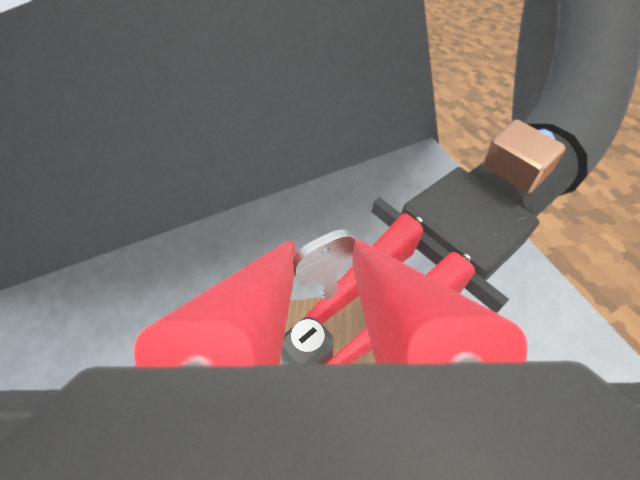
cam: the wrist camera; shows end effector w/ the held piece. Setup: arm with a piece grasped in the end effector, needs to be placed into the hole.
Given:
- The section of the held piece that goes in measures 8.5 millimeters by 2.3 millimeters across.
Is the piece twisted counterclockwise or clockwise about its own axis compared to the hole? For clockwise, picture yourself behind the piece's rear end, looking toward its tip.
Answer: clockwise

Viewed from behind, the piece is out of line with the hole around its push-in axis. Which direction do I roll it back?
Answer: Counterclockwise

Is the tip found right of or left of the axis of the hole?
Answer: right

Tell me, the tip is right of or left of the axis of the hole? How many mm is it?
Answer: 9.7 mm right

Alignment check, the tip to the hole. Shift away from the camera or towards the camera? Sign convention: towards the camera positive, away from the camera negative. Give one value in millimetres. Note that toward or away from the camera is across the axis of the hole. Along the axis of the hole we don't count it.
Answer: 12.7

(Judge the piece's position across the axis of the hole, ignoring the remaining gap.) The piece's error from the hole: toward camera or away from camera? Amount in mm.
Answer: Away from camera, 12.7 mm.

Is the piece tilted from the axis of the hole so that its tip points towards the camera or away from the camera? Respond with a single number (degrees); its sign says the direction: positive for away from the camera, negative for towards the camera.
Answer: 0

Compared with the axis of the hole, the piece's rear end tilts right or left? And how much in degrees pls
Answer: 2° left

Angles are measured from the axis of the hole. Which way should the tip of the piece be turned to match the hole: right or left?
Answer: Left

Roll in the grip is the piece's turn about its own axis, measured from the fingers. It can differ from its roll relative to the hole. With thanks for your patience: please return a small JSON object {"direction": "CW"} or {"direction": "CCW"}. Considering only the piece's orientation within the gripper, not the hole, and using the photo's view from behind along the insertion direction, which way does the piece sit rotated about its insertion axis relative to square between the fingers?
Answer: {"direction": "CCW"}

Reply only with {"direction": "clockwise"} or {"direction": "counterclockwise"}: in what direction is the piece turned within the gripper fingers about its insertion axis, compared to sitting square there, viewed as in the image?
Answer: {"direction": "counterclockwise"}
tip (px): (327, 297)
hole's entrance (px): (307, 335)
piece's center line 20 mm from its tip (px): (326, 275)
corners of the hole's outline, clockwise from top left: (298, 339), (313, 326), (317, 330), (301, 344)
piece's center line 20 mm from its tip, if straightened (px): (327, 275)
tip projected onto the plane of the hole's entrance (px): (328, 306)
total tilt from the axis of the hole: 2°
